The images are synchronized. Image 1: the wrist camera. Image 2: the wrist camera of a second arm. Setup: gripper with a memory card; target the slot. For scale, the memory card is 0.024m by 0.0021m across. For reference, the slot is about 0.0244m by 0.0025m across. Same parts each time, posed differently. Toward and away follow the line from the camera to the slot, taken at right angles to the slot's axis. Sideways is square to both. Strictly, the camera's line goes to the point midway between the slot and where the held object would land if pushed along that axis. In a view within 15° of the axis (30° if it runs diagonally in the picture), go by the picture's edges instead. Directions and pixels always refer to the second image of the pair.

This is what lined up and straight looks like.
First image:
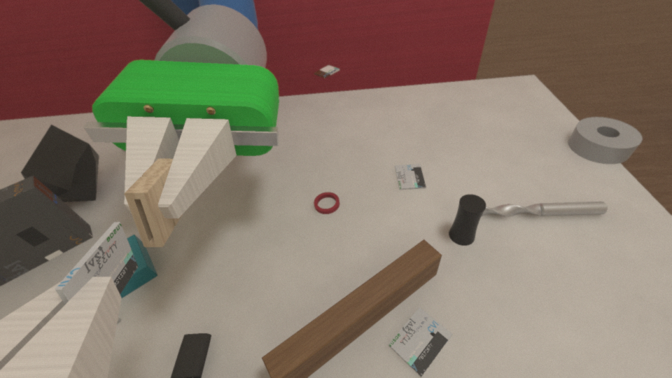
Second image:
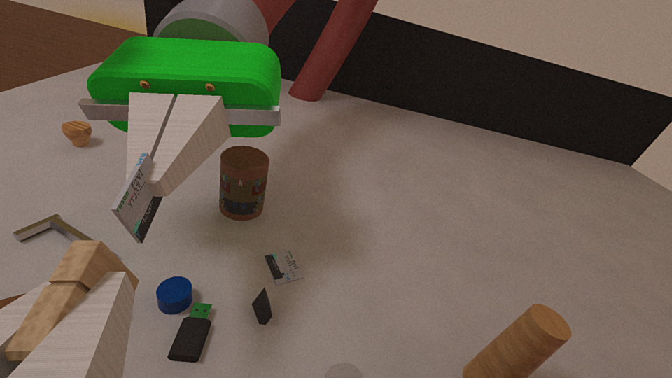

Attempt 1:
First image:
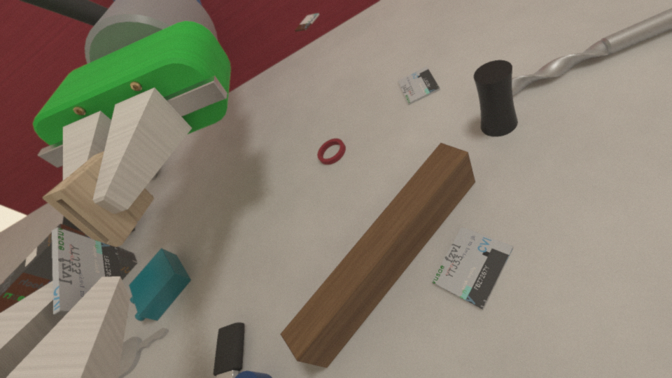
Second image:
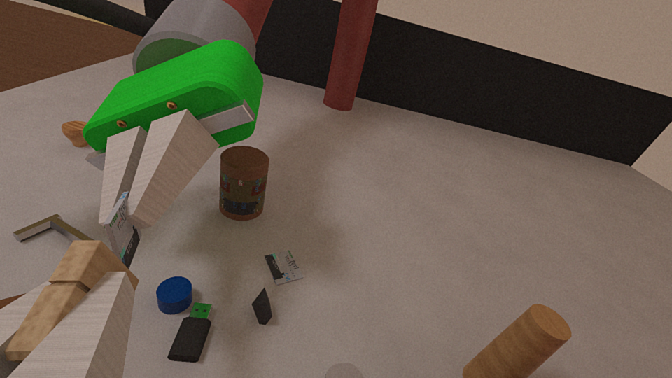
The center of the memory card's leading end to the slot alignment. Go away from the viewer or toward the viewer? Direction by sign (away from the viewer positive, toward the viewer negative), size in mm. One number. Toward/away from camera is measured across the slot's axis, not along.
-4.5

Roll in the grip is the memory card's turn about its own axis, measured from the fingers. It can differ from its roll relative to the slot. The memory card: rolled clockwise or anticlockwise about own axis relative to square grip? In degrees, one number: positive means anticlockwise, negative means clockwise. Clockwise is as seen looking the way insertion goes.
21

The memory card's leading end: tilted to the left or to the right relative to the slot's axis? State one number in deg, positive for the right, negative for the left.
0

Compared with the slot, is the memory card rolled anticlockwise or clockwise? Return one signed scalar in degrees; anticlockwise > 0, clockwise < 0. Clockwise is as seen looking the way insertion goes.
2
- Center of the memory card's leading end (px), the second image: [115, 250]

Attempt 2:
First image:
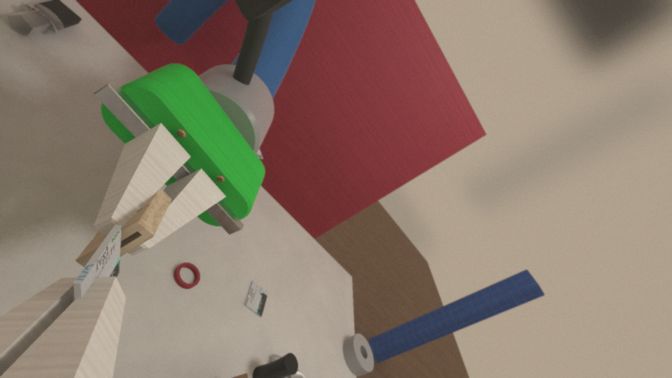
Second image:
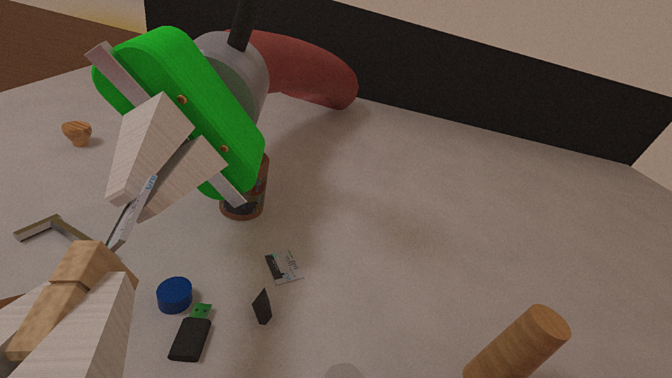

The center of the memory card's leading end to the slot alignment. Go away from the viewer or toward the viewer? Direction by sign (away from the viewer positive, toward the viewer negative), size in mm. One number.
1.9

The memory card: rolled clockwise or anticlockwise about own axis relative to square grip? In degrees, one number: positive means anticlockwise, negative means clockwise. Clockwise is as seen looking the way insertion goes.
-15

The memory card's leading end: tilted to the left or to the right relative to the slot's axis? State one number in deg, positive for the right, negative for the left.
0

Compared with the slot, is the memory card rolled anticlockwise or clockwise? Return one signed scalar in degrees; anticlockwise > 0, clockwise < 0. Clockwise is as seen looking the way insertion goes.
44
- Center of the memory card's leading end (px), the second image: [109, 253]

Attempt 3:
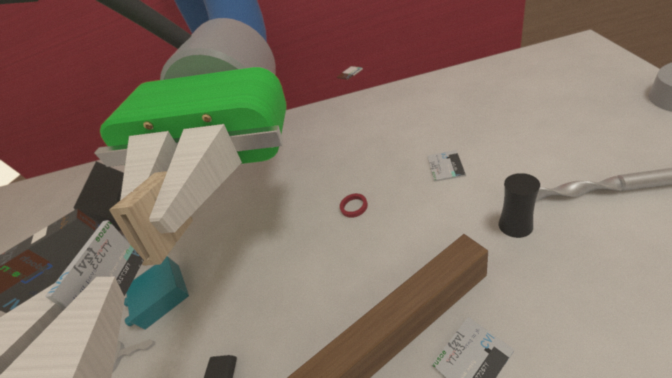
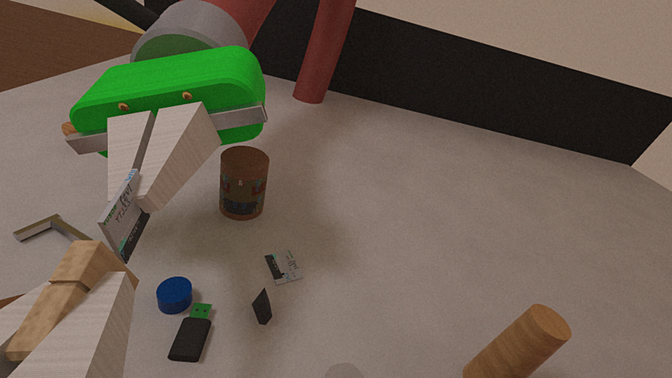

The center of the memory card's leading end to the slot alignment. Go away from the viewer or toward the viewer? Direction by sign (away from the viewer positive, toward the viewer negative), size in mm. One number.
2.3

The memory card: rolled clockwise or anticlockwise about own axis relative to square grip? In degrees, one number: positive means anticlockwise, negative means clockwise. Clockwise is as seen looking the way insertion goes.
13

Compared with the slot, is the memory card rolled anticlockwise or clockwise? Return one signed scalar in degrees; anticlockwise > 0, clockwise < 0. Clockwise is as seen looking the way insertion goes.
2
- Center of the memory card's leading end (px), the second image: [112, 244]

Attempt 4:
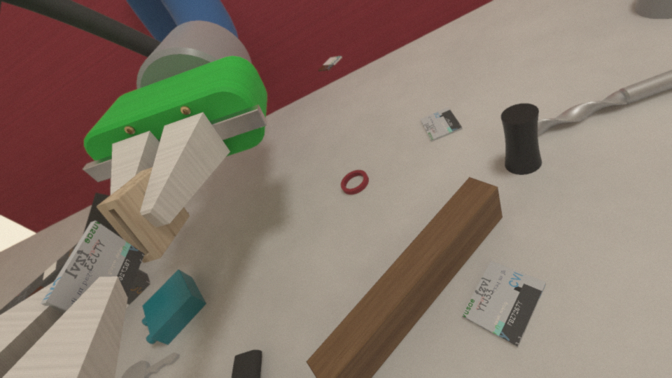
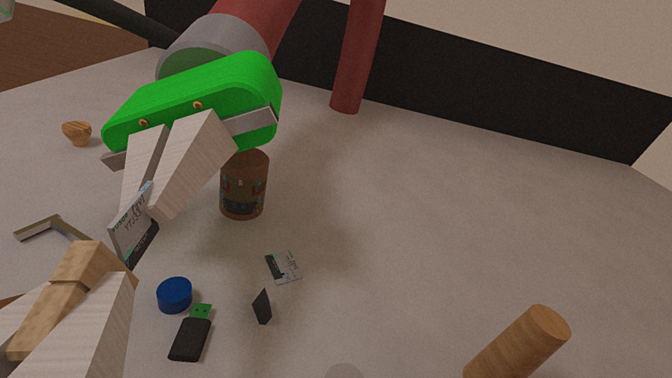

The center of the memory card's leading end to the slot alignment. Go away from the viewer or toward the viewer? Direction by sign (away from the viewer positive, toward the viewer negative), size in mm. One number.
1.7

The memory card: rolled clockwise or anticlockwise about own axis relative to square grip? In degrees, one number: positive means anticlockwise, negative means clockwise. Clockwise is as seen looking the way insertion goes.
23

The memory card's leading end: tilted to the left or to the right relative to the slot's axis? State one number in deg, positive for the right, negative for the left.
-9

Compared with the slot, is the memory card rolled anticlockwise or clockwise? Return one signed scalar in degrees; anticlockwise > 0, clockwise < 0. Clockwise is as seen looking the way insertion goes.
3
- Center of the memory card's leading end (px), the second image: [118, 252]
